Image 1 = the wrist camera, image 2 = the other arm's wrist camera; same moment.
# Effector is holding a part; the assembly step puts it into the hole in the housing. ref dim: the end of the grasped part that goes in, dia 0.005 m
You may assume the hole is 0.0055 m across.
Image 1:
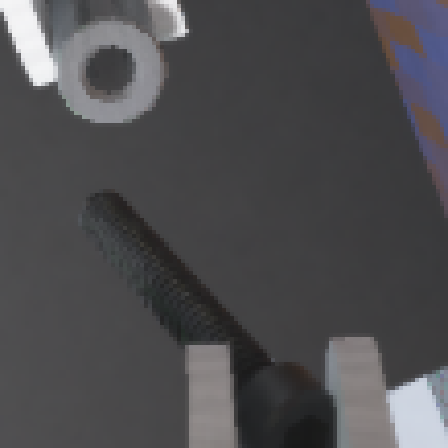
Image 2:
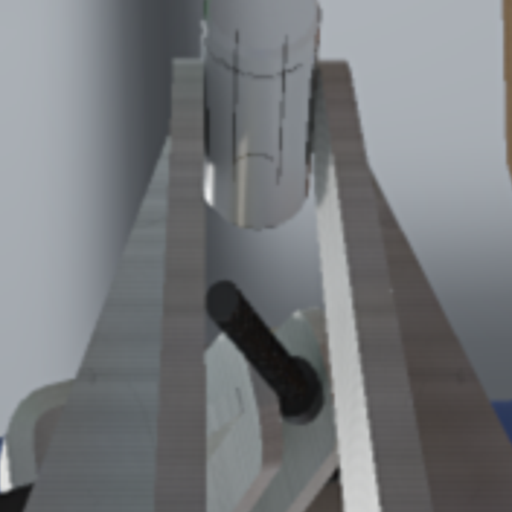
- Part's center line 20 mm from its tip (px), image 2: x=265, y=353
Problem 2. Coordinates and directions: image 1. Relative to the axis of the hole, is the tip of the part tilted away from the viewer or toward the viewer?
Toward
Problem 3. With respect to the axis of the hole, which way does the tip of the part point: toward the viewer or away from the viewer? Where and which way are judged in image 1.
Toward
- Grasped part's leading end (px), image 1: x=101, y=213
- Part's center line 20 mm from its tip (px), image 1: x=196, y=319
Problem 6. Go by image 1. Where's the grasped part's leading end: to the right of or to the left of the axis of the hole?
Left
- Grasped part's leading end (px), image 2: x=221, y=299
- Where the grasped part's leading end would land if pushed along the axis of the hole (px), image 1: x=89, y=106
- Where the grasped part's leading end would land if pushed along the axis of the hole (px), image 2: x=224, y=158
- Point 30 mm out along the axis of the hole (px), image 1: x=128, y=182
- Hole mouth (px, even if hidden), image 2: x=255, y=180
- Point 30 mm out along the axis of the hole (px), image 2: x=250, y=332
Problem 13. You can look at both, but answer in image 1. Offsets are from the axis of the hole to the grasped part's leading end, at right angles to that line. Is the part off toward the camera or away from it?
away
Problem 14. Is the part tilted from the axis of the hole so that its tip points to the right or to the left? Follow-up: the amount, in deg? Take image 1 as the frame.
Left, 20°
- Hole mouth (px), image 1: x=111, y=72
